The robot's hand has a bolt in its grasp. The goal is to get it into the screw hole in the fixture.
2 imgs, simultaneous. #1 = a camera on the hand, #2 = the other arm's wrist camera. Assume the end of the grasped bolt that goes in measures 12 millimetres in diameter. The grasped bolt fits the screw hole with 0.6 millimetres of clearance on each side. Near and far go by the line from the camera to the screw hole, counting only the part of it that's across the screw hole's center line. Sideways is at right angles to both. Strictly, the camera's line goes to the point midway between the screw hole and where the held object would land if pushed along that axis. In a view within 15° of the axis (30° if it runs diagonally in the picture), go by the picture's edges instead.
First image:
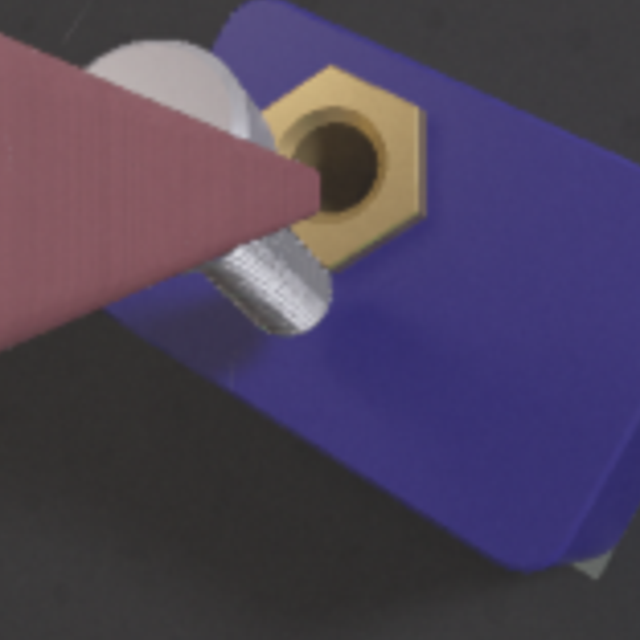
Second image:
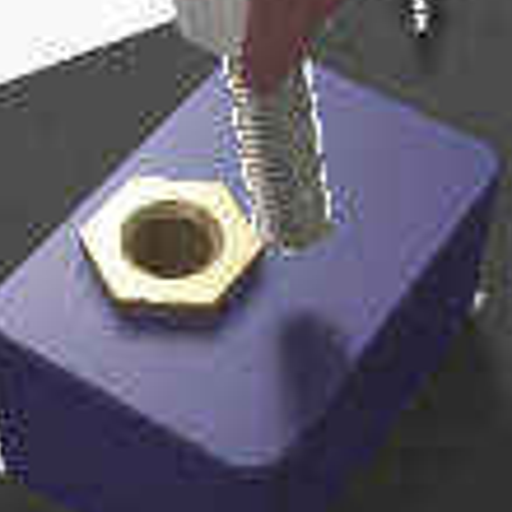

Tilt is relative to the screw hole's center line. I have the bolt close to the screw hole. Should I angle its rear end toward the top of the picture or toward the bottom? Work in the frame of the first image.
Bottom
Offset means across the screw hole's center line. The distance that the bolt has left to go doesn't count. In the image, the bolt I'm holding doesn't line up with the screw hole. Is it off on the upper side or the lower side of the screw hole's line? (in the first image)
lower
